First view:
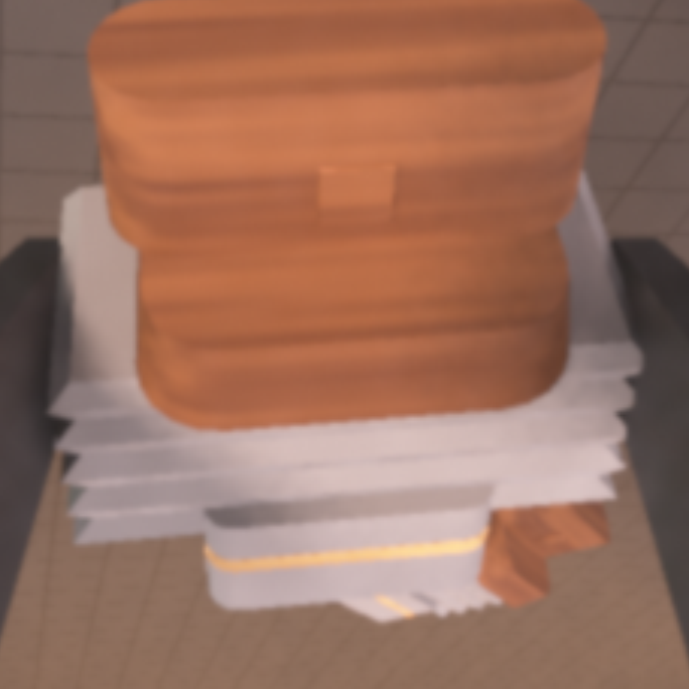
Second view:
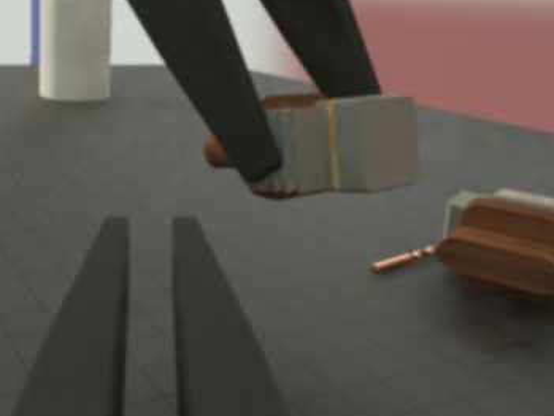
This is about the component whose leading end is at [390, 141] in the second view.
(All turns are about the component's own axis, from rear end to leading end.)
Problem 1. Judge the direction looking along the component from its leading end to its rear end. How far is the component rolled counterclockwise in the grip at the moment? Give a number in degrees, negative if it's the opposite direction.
-6

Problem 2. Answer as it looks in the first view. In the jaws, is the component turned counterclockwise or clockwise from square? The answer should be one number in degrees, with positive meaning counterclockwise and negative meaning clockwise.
6

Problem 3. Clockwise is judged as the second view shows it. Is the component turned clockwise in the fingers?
Yes

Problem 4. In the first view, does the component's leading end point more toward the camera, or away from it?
Away

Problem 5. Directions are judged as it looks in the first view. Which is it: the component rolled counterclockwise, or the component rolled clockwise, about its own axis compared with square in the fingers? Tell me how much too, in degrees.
Counterclockwise, 6°
